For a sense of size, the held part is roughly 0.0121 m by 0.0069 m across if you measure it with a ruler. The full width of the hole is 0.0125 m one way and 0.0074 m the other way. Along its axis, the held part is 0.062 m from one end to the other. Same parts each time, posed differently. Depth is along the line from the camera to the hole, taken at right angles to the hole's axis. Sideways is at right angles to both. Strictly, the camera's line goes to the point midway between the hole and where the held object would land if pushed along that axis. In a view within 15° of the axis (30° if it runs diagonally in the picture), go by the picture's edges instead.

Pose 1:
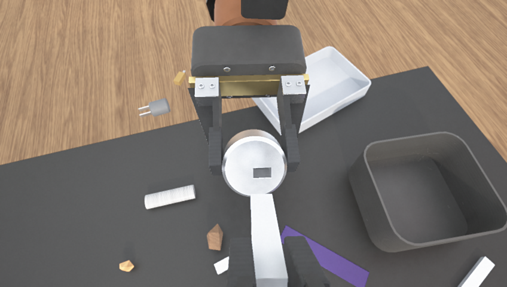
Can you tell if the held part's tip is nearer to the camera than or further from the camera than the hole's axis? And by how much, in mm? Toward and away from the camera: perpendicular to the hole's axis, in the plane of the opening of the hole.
Further, 3.3 mm
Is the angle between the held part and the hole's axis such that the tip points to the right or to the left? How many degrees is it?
Right, 2°
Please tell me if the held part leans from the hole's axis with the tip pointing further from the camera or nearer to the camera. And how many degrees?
Further, 1°
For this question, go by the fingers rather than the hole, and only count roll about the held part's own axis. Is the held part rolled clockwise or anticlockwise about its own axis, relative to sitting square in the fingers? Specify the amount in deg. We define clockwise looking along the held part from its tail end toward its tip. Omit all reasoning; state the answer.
0°
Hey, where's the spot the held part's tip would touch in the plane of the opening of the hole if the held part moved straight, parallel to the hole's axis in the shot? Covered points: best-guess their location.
x=257, y=178

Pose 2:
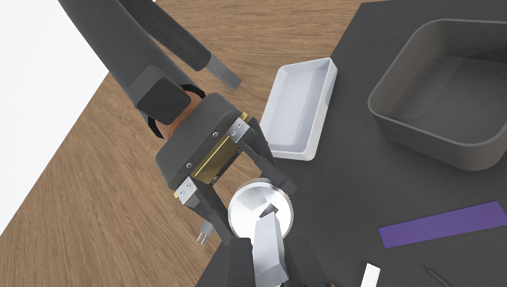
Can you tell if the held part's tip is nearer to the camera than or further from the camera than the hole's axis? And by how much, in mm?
Nearer, 2.2 mm
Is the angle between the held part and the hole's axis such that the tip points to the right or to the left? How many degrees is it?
0°
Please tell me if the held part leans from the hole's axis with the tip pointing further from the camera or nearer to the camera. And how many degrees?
0°
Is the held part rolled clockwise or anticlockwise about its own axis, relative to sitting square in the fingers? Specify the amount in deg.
Anticlockwise, 30°
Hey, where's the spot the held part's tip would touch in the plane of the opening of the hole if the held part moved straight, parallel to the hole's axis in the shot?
x=267, y=210

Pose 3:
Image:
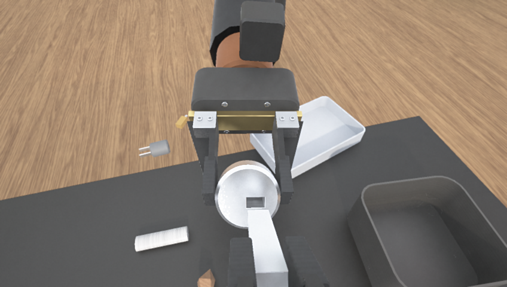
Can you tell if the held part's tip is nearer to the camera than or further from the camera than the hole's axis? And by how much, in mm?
0.0 mm
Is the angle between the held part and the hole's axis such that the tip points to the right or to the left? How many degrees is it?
0°
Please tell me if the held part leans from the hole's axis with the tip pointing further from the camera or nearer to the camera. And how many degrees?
0°
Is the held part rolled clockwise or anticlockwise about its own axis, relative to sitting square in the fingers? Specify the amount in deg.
0°
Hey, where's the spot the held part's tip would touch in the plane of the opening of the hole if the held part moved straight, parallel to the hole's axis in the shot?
x=255, y=202

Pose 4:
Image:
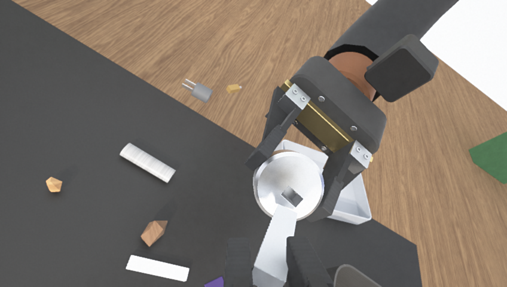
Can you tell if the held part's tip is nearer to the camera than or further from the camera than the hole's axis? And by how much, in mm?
Further, 2.9 mm
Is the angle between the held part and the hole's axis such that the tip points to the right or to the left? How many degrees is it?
Right, 15°
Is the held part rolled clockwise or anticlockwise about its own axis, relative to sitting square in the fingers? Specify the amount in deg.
Clockwise, 22°
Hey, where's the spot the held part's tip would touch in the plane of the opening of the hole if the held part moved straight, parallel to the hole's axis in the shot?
x=282, y=207

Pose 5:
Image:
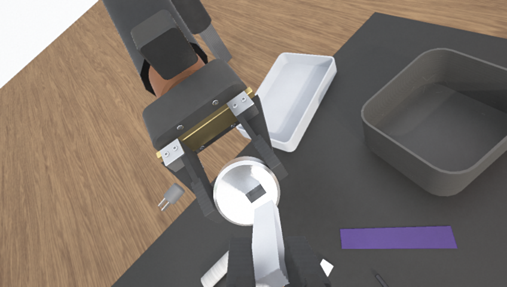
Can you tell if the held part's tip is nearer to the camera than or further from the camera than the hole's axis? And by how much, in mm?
Further, 3.7 mm
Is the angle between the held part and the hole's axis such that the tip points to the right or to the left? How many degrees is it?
Right, 6°
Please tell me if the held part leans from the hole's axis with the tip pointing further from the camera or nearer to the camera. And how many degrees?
Nearer, 3°
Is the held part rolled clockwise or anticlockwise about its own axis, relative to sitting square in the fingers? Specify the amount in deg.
Anticlockwise, 32°
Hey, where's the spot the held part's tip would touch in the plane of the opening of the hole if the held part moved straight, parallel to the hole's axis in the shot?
x=262, y=197

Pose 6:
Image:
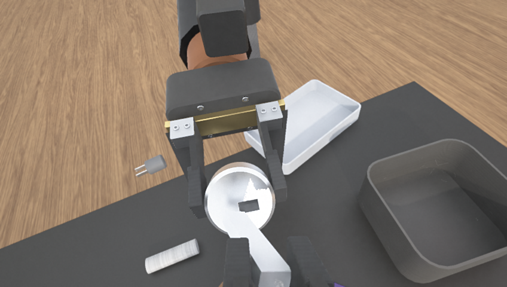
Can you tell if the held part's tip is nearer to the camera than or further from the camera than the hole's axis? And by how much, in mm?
Further, 1.6 mm
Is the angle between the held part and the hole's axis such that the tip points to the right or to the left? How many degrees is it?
Left, 15°
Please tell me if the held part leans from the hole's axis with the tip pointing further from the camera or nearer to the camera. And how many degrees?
Nearer, 1°
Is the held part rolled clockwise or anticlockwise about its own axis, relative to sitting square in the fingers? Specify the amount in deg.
Clockwise, 10°
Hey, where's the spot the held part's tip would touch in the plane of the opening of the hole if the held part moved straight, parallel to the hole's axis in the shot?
x=233, y=209

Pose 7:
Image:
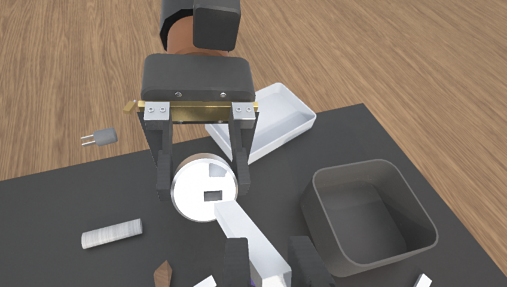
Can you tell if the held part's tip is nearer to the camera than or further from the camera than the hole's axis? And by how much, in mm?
Nearer, 3.4 mm
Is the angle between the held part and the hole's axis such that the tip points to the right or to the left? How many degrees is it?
Left, 10°
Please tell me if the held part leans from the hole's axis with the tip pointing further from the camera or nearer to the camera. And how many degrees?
Nearer, 7°
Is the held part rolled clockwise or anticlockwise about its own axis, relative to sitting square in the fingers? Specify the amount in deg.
Clockwise, 2°
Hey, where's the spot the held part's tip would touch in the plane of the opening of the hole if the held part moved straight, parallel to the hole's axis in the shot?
x=218, y=189

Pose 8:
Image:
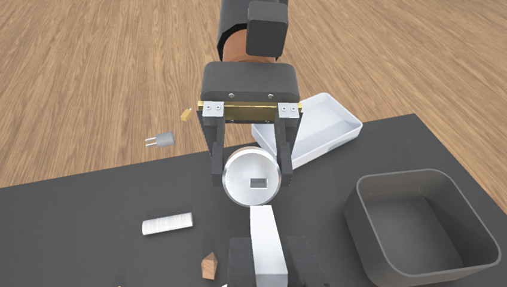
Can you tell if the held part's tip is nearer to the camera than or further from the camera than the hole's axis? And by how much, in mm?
Further, 4.2 mm
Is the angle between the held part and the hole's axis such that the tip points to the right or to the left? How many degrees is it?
Right, 2°
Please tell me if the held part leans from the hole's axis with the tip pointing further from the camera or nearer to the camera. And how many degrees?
Nearer, 2°
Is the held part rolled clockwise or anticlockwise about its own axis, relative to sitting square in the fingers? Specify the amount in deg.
0°
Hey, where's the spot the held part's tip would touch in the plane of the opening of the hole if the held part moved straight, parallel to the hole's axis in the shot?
x=255, y=189
